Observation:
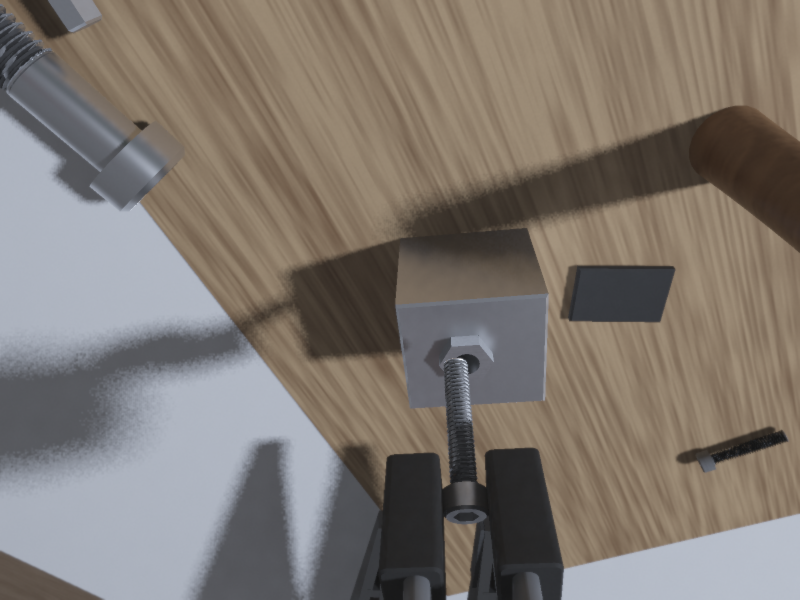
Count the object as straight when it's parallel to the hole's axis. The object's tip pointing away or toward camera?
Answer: toward

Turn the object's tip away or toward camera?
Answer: away

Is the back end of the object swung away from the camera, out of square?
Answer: Yes

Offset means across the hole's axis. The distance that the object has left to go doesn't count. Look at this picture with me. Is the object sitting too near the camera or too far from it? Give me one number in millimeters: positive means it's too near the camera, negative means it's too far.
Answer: +9 mm

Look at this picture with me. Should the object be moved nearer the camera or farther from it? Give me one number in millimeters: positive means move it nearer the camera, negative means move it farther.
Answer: -9 mm

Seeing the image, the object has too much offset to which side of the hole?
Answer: The left

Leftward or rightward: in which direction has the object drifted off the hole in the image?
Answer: Leftward

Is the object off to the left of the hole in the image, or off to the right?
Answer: It's off to the left.
